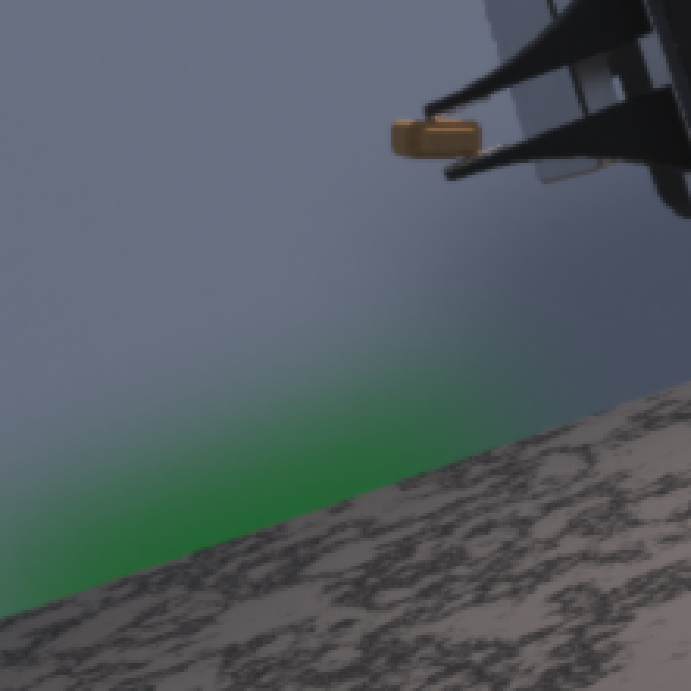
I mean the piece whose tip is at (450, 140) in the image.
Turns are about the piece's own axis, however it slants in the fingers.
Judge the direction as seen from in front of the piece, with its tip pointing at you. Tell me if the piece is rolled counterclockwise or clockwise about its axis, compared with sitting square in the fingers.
Clockwise
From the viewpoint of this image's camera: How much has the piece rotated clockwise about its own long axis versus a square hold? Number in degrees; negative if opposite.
18
